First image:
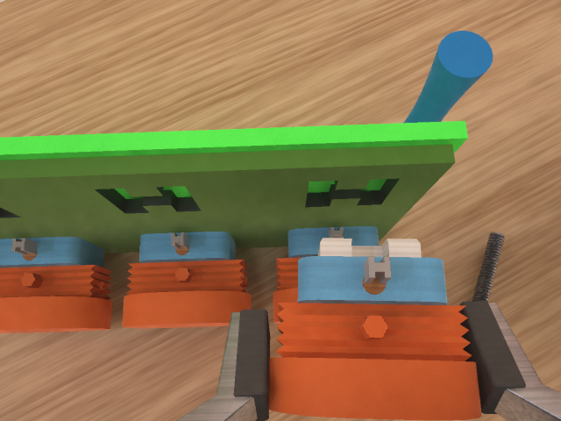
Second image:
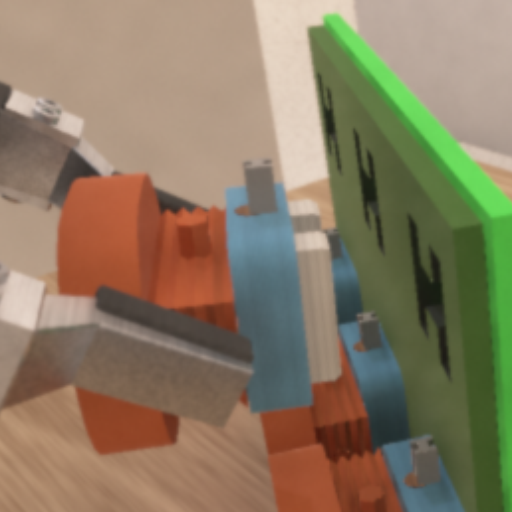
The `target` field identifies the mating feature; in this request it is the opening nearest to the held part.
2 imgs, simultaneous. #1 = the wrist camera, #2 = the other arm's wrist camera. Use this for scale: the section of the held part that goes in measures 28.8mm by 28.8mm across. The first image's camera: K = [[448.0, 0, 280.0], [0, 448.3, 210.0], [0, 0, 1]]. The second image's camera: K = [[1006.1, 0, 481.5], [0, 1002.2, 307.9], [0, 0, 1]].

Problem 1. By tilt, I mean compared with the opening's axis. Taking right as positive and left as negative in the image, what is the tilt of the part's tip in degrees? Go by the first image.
3°
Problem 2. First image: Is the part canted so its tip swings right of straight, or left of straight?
Right
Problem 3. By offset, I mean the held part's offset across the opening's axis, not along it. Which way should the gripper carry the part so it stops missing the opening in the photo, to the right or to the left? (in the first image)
It should carry it to the left.
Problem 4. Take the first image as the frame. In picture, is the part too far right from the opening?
Yes
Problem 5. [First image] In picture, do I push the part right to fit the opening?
No
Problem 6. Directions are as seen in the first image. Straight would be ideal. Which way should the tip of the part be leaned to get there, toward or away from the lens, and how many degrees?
Toward the lens, 4°
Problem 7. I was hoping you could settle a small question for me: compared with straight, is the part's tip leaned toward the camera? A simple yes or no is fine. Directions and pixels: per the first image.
No
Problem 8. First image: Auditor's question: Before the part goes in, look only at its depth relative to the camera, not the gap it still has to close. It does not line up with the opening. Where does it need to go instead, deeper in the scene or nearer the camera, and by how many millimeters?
Deeper in the scene, 7.2 mm
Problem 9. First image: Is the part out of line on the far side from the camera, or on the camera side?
On the camera side, 7.2 mm.
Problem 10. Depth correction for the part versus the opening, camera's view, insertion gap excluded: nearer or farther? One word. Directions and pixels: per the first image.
farther
